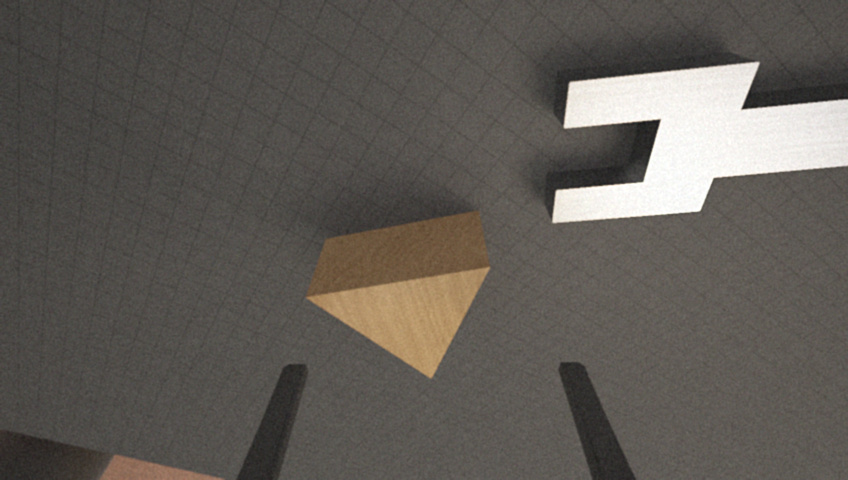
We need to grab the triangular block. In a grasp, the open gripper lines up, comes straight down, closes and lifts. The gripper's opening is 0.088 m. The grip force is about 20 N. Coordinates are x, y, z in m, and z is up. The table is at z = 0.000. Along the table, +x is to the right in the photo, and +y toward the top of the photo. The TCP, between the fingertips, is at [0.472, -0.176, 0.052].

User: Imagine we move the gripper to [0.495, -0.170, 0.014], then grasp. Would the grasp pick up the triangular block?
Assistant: No.
